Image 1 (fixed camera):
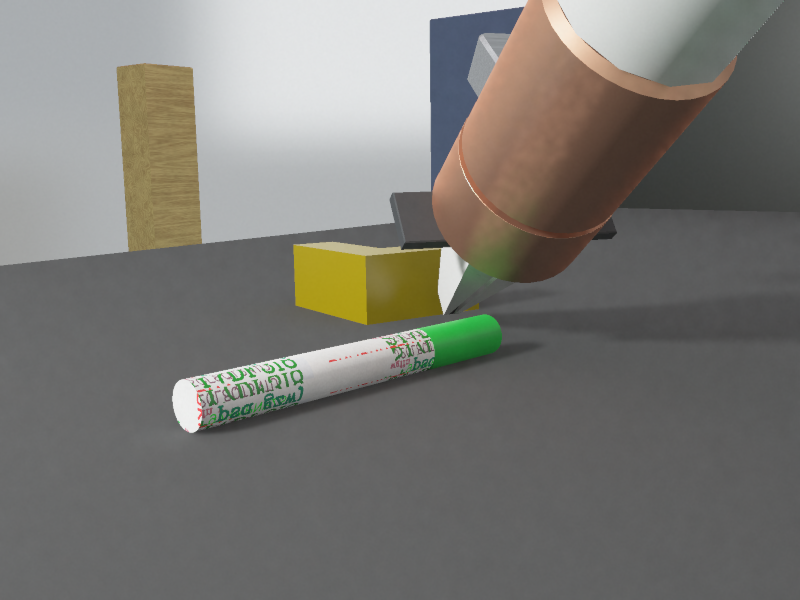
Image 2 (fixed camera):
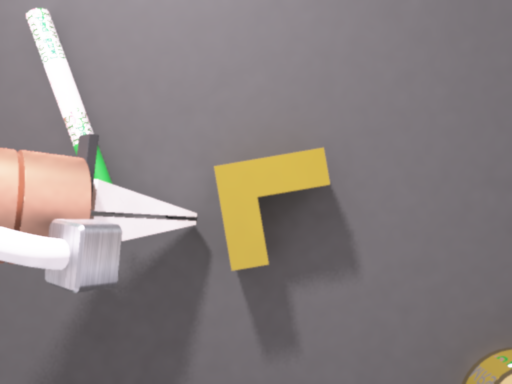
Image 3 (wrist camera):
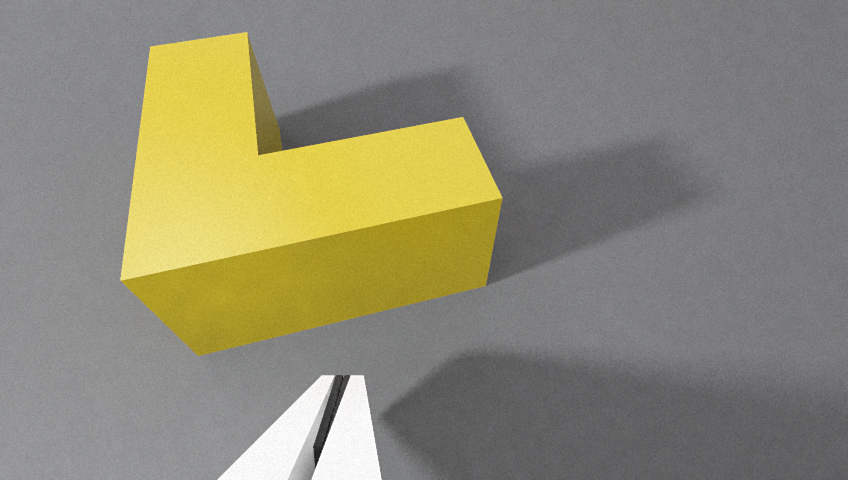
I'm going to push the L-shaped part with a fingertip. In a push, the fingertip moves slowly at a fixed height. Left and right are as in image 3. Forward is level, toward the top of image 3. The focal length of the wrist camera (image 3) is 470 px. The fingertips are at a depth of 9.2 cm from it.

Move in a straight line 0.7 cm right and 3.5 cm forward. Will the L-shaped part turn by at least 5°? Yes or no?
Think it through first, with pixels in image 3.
The push goes from (345, 400) to (390, 253).
In image 3, it goes mostly up.
The center of mass is at (281, 197). Projected to the push's height, it's at (288, 215).
The push's line passes right of the center of mass.
Pushing up, right of the center of mass, turns it counterclockwise.
Answer: Yes
